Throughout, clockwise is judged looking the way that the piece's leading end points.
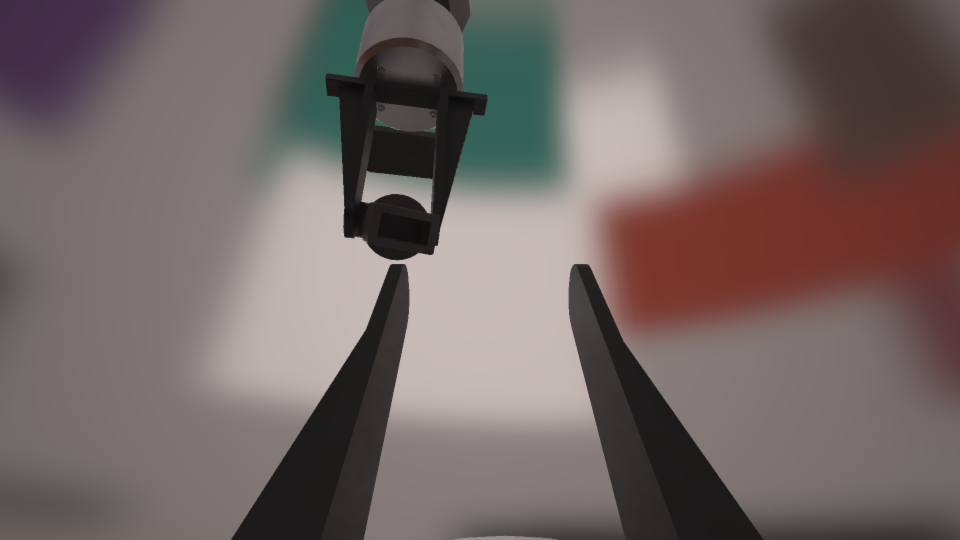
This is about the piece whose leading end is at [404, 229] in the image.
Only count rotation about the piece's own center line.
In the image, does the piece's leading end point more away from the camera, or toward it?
toward
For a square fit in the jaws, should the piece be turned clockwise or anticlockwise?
clockwise
